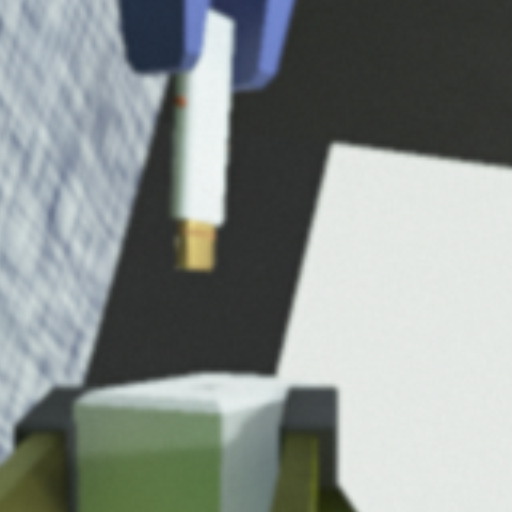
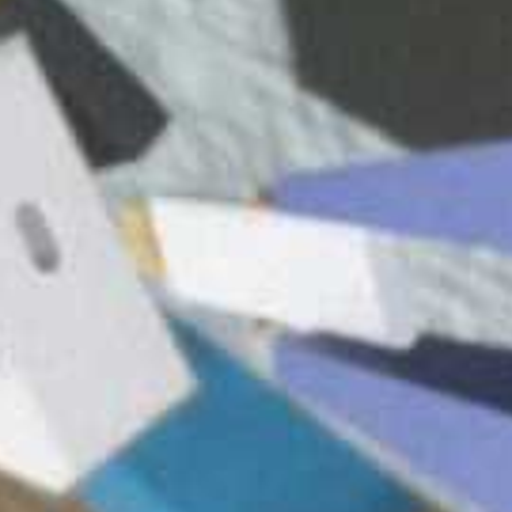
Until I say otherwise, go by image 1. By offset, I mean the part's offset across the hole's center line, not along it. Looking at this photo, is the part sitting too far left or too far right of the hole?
It's sitting too far left.
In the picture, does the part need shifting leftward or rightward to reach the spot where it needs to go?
It needs shifting rightward.
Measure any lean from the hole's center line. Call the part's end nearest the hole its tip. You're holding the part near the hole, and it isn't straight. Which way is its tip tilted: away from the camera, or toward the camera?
toward
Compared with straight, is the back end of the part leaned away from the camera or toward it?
Away from the camera
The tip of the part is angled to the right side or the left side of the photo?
It is angled to the left side.
